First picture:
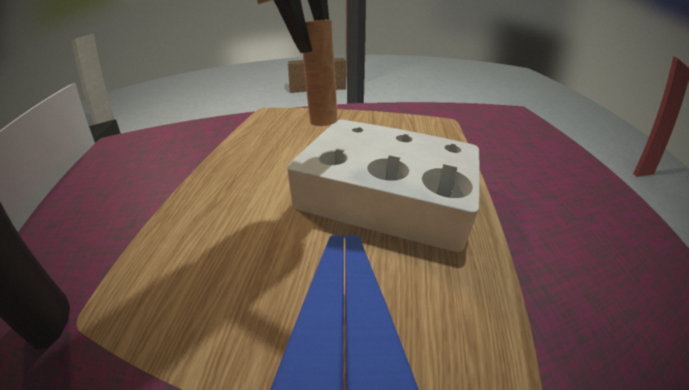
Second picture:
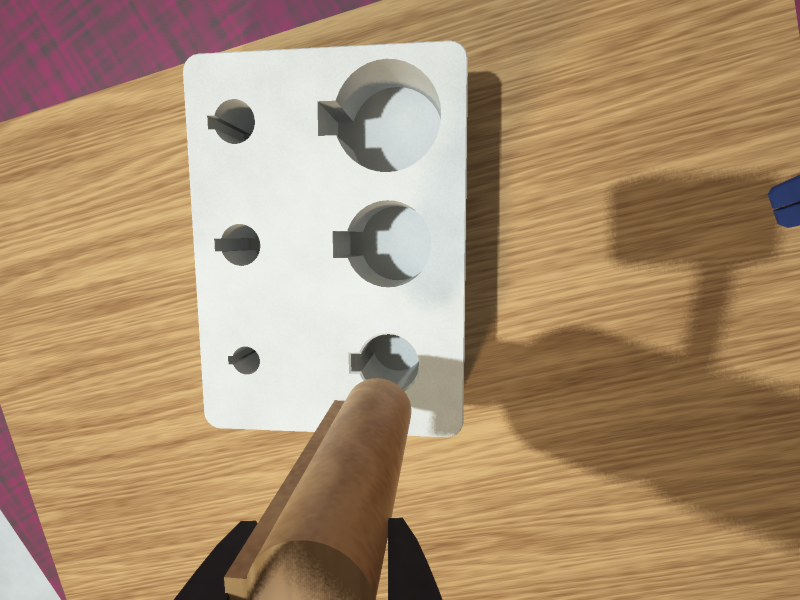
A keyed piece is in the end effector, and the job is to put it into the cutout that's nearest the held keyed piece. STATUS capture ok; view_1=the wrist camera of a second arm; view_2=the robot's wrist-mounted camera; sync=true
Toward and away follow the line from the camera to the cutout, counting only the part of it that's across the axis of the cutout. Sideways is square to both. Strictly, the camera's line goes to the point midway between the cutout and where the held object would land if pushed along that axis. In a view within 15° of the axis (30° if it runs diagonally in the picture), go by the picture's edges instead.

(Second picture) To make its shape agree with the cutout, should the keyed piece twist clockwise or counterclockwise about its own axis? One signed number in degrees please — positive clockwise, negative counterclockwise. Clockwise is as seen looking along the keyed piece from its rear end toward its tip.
-1

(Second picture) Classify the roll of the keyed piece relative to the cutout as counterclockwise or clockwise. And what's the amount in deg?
1° clockwise

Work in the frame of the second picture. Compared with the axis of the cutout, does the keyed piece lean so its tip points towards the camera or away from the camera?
towards

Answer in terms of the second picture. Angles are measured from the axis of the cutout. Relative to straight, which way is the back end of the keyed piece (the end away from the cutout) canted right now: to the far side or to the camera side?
Far side

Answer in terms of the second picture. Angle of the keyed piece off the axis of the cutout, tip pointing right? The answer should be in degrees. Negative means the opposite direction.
-1

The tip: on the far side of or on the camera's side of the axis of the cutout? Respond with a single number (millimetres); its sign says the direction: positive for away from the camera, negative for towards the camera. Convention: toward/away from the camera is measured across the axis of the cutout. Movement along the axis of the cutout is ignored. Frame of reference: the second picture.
7

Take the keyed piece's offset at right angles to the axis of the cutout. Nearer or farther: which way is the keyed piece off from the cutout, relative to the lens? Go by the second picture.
Farther

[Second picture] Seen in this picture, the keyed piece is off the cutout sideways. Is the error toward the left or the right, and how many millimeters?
Toward the right, 4 mm
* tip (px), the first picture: (323, 120)
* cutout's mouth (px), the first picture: (333, 157)
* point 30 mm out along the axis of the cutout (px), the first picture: (332, 128)
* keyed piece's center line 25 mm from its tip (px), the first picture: (321, 93)
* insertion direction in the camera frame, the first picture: [0.00, 0.80, 0.60]
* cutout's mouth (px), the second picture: (388, 363)
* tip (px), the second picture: (378, 410)
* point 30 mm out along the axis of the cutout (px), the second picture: (378, 384)
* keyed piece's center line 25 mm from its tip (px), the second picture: (366, 441)
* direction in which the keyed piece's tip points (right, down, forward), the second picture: [0.11, -0.18, 0.98]
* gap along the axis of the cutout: 36 mm
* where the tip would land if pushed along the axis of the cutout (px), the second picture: (390, 380)
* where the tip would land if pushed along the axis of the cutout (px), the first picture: (325, 156)

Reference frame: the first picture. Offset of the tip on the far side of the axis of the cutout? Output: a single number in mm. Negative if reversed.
3
